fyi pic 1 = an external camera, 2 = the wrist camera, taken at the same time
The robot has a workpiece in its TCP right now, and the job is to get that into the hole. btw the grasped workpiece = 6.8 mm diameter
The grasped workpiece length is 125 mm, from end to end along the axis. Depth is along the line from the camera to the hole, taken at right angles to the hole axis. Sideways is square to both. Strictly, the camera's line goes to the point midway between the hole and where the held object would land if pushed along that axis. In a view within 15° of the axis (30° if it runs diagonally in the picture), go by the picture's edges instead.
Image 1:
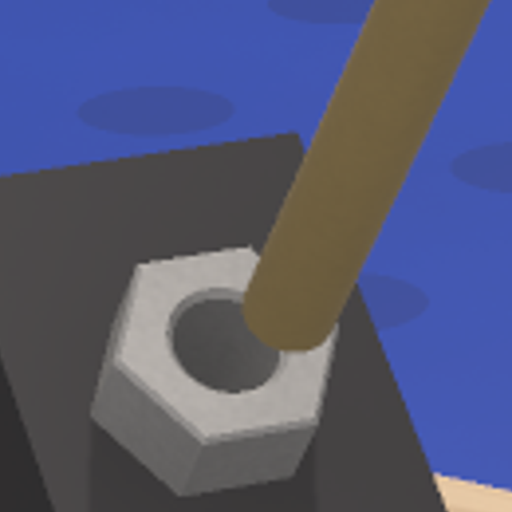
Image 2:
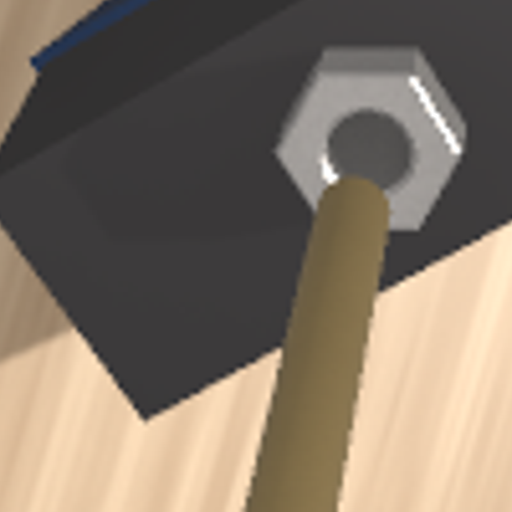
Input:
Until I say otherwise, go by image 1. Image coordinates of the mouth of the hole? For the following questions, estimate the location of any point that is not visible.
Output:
[228, 341]
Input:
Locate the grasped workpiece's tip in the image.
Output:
[288, 311]
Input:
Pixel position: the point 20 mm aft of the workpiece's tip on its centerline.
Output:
[361, 154]
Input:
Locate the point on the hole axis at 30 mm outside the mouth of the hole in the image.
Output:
[333, 105]
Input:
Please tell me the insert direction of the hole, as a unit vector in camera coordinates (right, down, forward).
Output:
[-0.23, 0.55, 0.80]
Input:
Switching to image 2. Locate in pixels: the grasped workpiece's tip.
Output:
[353, 211]
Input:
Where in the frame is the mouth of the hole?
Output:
[368, 154]
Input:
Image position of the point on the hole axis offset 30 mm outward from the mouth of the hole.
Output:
[341, 280]
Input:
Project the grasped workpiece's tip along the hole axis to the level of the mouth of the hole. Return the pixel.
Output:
[359, 184]
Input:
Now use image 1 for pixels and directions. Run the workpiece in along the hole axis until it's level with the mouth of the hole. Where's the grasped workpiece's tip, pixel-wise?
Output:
[264, 363]
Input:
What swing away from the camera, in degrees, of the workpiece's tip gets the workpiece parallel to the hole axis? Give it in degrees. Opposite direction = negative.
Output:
0
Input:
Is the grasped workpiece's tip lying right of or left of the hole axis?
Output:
Right
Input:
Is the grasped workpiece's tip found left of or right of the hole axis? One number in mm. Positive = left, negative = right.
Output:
-3.0
